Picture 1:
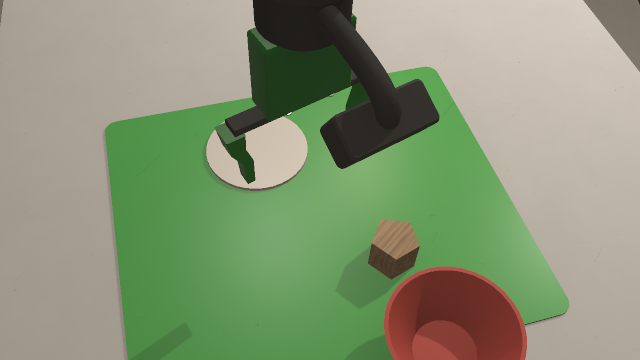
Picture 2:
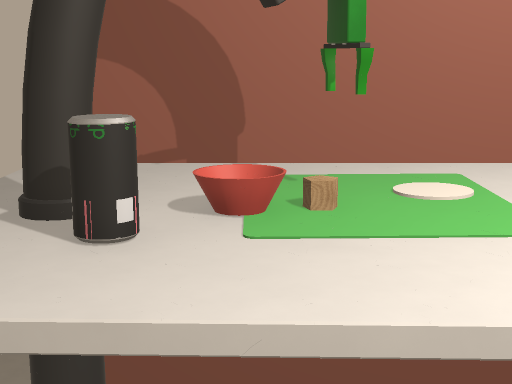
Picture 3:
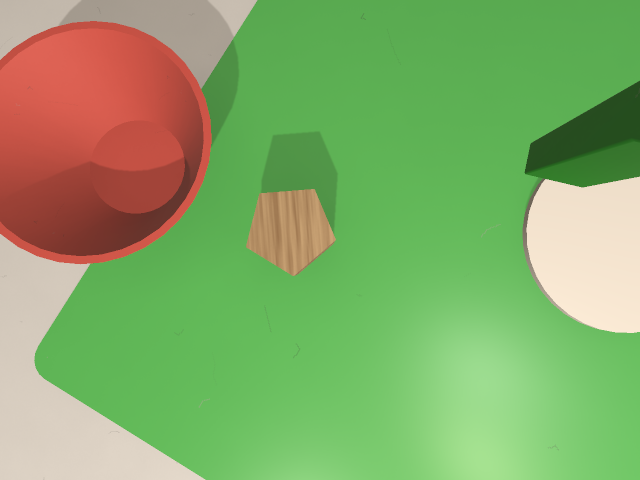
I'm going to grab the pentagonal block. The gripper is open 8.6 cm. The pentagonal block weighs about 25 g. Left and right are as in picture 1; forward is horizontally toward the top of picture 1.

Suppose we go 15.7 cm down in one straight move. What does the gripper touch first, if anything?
The table
